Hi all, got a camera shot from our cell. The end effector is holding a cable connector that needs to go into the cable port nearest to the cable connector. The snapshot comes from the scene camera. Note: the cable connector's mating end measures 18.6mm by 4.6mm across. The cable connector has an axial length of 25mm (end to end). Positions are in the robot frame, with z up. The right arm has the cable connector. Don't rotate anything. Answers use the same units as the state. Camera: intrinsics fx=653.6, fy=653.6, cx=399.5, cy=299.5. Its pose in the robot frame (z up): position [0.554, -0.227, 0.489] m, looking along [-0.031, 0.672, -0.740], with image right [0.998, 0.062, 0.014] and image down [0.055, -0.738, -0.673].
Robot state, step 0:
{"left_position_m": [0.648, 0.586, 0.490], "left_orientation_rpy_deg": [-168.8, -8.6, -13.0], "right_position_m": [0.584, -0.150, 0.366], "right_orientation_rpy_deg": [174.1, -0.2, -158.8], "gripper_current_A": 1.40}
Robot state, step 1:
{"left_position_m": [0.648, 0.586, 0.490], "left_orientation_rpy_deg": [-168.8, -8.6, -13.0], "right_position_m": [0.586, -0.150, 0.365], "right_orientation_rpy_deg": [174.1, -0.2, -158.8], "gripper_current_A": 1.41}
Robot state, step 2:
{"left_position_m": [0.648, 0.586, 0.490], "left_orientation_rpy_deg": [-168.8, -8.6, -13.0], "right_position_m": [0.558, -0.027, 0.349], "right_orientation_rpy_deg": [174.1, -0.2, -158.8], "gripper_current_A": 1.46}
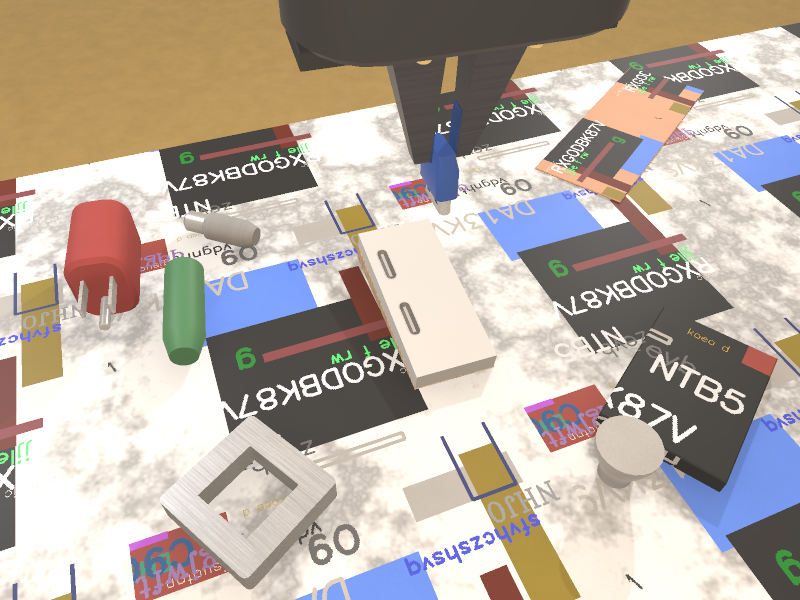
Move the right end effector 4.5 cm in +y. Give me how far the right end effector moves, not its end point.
[0.000, 0.045, 0.000]
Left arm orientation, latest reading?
[-168.8, -8.6, -13.0]
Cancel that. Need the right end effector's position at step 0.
[0.584, -0.150, 0.366]
